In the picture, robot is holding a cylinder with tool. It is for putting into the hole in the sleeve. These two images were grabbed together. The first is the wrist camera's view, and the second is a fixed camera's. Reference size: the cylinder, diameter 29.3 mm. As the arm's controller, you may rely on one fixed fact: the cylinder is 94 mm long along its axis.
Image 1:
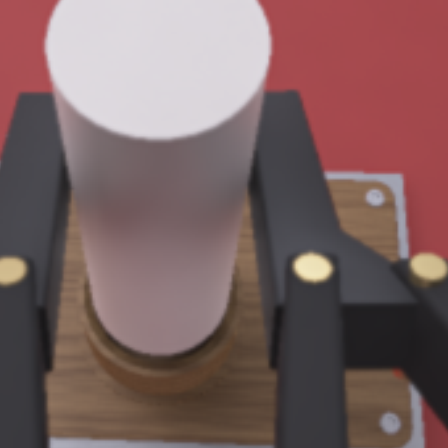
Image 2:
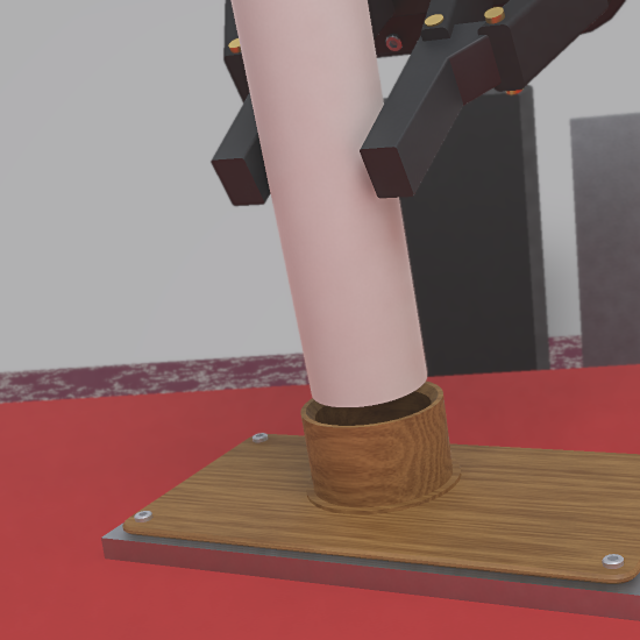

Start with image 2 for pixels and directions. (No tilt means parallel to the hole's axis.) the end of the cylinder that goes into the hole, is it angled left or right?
right

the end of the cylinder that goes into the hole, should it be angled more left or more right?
left

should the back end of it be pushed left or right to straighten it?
right

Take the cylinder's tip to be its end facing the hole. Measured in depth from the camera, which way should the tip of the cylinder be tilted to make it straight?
Toward the camera

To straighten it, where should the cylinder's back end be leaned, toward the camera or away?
It should be leaned away from the camera.

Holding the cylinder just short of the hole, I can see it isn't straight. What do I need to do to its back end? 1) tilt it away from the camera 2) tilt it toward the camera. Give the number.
1
